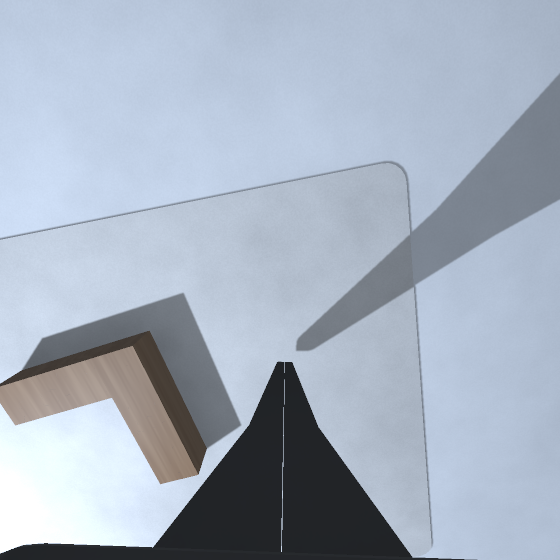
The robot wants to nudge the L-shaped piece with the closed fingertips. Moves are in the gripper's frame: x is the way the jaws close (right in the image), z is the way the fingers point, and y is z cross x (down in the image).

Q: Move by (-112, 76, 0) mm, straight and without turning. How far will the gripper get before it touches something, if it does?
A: About 60 mm
